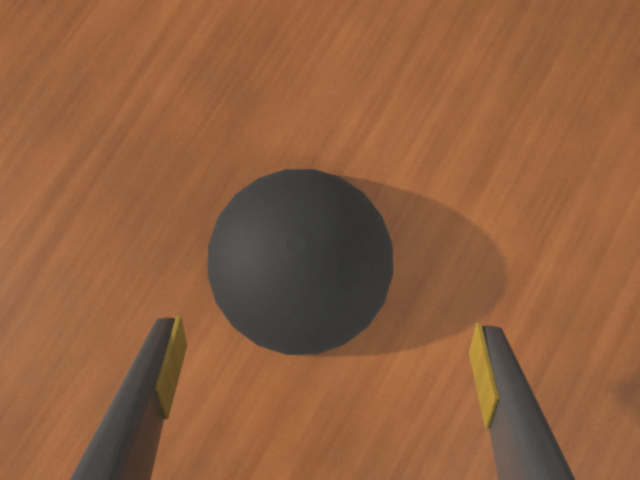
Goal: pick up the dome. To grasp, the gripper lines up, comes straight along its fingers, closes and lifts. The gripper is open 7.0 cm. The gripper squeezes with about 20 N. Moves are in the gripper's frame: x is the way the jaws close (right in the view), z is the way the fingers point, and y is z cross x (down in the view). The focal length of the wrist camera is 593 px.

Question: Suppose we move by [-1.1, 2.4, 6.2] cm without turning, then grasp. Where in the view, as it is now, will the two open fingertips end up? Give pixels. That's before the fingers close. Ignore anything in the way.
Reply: [198, 244] and [397, 248]

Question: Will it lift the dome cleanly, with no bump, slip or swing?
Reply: Yes.
